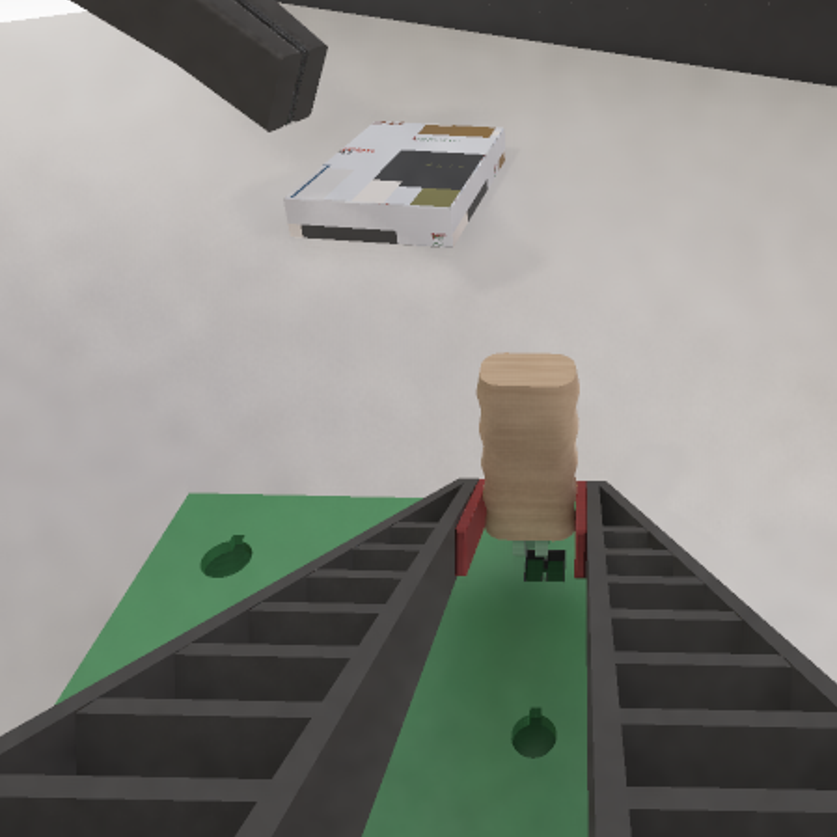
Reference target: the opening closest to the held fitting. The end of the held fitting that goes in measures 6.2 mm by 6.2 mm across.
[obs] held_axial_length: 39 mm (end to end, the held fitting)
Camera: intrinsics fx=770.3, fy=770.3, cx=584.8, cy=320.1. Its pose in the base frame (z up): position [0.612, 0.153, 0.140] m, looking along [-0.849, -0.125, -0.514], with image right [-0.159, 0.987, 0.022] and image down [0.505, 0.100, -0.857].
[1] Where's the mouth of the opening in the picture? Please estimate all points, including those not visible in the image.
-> (545,565)

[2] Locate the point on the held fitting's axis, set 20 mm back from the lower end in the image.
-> (529,461)

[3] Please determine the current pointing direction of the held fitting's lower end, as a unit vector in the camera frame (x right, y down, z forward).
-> [-0.02, 0.86, 0.51]

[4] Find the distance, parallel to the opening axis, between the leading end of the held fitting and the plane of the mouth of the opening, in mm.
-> 6.4 mm

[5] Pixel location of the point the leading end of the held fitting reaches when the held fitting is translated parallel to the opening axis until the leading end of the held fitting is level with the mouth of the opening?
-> (532,569)

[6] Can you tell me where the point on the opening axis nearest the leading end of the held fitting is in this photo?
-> (545,541)

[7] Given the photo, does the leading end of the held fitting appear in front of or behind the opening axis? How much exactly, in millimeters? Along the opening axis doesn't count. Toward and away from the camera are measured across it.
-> 0.8 mm in front

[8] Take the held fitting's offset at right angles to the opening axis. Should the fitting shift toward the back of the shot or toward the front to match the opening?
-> Toward the back

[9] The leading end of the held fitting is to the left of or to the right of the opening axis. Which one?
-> left

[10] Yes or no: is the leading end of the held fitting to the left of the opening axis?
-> yes

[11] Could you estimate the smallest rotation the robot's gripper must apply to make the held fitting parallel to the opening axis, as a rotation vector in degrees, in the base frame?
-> [0, 0, 0]

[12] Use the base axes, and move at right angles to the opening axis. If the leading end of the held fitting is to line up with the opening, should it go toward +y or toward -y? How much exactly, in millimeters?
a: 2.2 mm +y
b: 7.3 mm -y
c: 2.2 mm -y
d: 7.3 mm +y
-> a

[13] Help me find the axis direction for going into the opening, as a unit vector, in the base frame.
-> [0.00, 0.00, -1.00]

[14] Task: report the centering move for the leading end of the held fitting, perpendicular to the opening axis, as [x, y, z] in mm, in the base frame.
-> [-1.4, 2.2, 0.0]

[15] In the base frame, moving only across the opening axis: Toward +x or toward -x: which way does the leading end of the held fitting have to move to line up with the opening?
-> -x

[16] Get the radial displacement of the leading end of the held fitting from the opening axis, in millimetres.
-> 2.6
